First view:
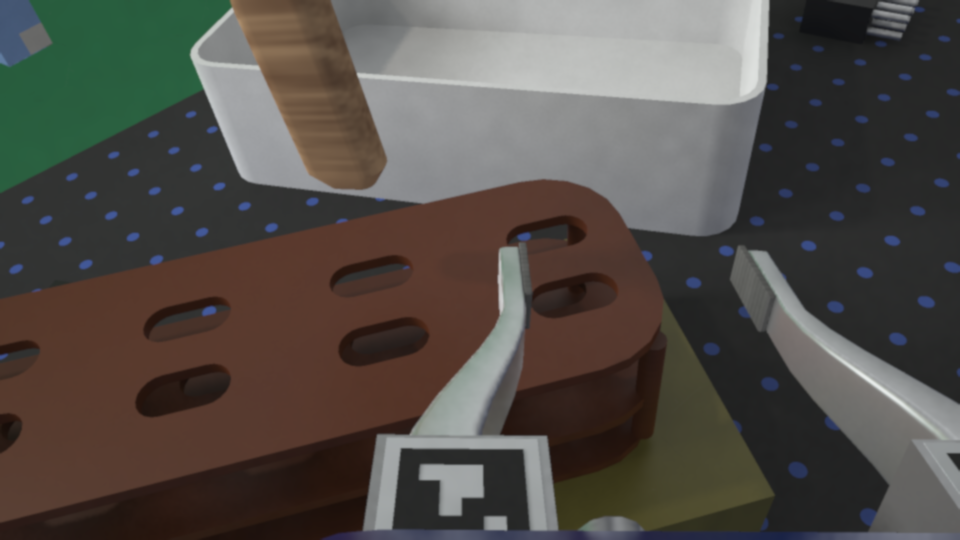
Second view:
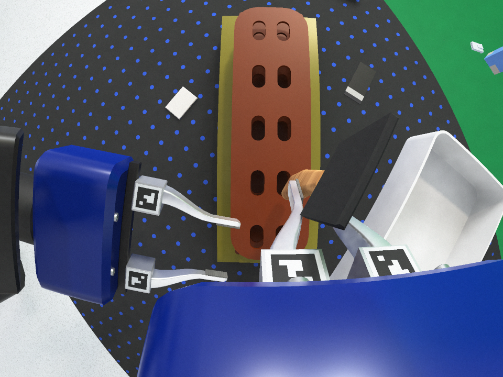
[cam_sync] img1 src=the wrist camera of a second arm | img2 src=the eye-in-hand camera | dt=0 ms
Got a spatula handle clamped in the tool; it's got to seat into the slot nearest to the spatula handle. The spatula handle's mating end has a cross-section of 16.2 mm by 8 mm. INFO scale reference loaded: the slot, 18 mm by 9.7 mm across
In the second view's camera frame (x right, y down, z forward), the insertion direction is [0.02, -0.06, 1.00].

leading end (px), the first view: (353, 181)
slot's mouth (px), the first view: (371, 275)
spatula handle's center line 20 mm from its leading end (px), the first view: (316, 90)
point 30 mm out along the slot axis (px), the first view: (339, 163)
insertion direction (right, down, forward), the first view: [0.09, 0.69, 0.72]
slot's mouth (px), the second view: (283, 183)
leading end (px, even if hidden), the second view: (290, 187)
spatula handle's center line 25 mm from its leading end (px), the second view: (298, 185)
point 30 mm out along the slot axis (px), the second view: (288, 185)
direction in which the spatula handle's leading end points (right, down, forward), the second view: [-0.02, 0.04, 1.00]
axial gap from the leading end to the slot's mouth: 0.0237 m
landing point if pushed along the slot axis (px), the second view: (286, 185)
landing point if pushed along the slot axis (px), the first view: (377, 267)
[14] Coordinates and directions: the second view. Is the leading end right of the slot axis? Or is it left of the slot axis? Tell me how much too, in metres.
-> 0.0020 m right
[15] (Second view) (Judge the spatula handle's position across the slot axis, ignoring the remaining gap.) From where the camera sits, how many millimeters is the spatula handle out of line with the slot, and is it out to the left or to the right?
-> 2.0 mm, to the right
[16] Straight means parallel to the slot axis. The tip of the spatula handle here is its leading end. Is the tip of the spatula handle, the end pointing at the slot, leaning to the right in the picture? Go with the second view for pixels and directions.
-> No
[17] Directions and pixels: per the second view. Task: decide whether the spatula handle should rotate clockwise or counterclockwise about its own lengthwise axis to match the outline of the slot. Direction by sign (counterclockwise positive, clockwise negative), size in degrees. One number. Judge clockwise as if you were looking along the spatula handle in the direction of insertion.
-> 30
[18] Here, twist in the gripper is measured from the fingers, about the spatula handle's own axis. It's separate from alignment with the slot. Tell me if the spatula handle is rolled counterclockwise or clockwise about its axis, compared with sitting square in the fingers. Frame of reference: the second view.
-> clockwise
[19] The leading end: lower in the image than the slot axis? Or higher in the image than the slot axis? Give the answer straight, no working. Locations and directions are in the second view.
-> lower
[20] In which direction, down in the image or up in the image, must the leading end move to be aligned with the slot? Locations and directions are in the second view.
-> up
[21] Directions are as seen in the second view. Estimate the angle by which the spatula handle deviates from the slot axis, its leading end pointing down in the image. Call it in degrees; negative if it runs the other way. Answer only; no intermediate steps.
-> 6
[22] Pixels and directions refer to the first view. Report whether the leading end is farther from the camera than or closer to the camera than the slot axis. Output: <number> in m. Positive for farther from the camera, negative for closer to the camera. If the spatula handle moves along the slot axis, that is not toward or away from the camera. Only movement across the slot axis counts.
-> 0.0019
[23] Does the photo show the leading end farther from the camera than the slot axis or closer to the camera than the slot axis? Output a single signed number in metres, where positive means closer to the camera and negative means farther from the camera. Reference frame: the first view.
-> -0.0019
